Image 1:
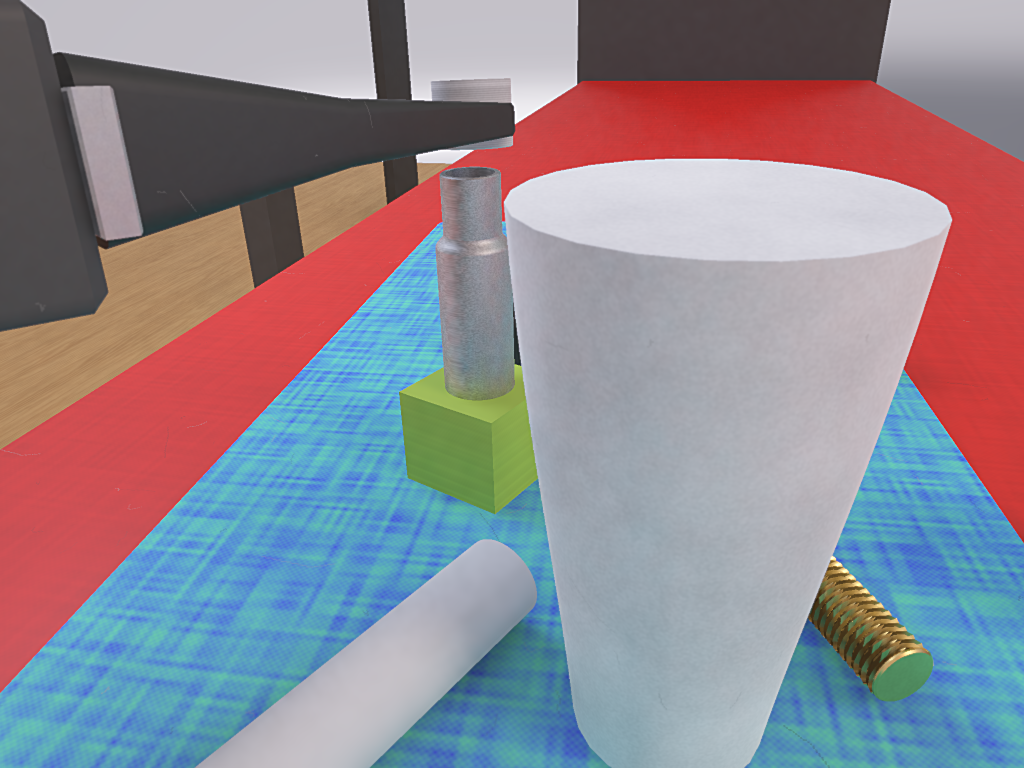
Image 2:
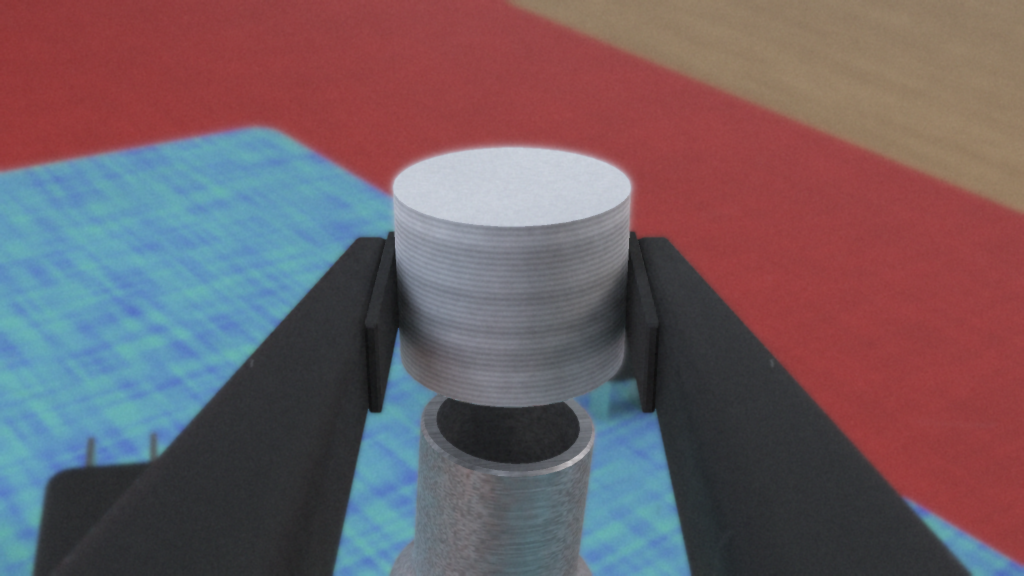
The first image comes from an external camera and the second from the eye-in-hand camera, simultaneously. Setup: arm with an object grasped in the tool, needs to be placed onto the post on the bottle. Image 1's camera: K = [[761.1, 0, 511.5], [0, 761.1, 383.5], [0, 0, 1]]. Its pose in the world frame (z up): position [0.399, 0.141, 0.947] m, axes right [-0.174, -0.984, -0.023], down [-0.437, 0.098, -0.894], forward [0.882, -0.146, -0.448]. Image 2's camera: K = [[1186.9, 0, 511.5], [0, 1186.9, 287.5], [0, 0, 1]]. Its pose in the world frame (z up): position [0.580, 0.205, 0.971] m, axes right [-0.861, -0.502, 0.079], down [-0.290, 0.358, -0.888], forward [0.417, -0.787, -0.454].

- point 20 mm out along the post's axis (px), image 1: (466, 100)
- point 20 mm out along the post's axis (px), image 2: (524, 246)
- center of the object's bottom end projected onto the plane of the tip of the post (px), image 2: (506, 410)
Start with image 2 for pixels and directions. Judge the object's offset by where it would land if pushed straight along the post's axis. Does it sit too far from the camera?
Yes.
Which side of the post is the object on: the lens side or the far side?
the far side
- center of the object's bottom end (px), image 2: (511, 352)
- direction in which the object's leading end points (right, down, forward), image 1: [0.04, 0.93, 0.36]
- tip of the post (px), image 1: (470, 172)
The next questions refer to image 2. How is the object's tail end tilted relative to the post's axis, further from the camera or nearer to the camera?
further
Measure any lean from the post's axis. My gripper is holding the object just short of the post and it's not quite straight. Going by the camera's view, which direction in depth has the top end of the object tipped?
Away from the camera
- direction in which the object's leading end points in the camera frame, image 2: [0.00, 0.91, 0.41]
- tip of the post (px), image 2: (508, 421)
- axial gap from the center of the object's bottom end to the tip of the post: 7.0 mm
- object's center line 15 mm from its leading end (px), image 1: (471, 92)
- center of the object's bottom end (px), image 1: (474, 146)
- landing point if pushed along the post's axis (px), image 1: (475, 171)
